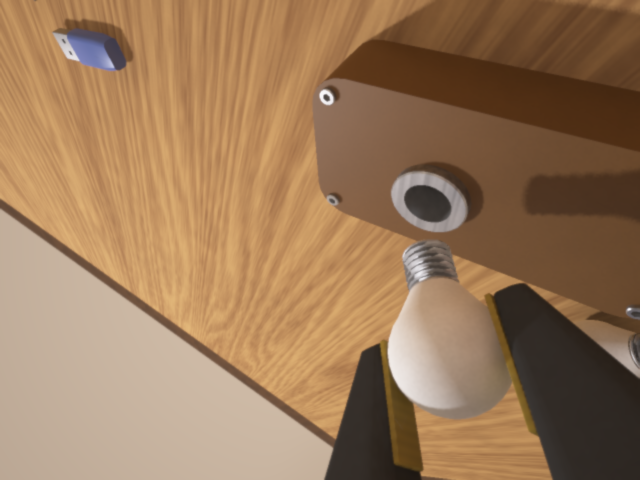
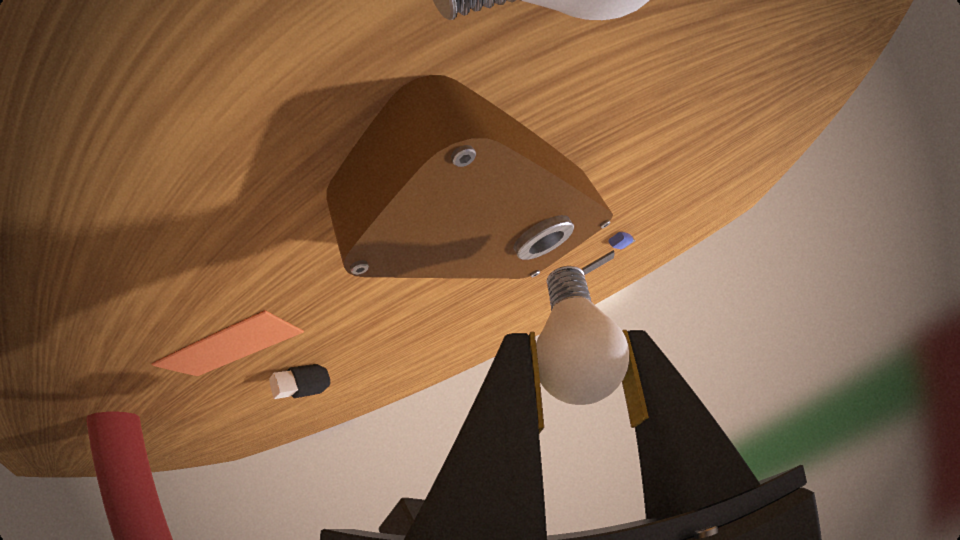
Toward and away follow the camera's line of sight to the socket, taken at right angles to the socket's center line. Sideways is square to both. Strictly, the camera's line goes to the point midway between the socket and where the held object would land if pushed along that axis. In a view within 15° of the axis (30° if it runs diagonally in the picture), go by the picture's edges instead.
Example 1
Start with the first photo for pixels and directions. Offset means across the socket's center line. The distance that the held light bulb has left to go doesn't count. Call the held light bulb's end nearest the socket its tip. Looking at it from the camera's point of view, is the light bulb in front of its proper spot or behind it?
behind
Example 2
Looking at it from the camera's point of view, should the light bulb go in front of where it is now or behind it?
front
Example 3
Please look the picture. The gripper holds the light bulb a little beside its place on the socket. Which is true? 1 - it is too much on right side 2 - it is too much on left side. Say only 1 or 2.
1
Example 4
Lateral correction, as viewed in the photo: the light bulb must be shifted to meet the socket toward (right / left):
Left
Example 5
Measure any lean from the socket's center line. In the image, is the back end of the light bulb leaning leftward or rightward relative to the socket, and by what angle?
Rightward, 30°
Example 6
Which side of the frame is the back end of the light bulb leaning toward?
Right
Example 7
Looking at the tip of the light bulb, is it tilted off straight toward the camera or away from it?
Away
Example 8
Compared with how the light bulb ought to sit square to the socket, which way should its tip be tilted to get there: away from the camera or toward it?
Toward it
